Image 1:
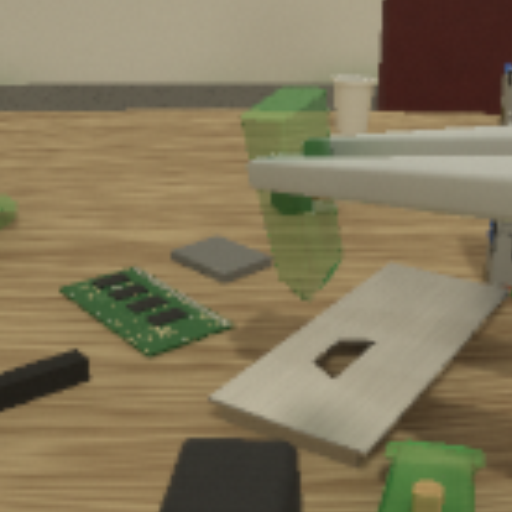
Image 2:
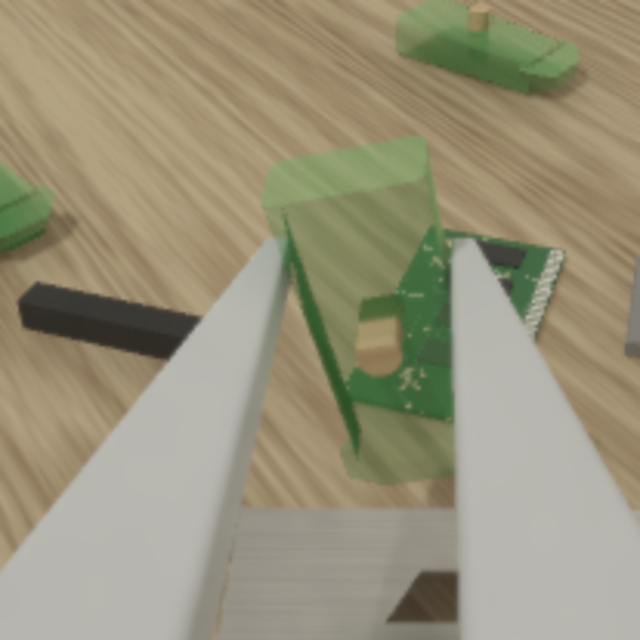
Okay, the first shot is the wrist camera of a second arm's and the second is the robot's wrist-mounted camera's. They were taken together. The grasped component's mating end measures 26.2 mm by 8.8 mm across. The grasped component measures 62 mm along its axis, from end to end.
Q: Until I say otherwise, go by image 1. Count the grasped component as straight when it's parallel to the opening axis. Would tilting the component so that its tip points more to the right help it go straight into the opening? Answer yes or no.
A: no
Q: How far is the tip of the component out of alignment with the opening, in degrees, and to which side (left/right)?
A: 9 degrees, right
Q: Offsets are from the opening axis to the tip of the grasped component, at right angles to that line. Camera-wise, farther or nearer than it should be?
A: Nearer
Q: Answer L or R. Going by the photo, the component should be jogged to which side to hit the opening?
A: R
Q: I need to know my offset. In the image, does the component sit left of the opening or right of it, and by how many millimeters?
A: Left of it, 9.4 mm
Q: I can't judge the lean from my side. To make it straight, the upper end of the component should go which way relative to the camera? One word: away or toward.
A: away
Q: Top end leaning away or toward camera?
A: toward
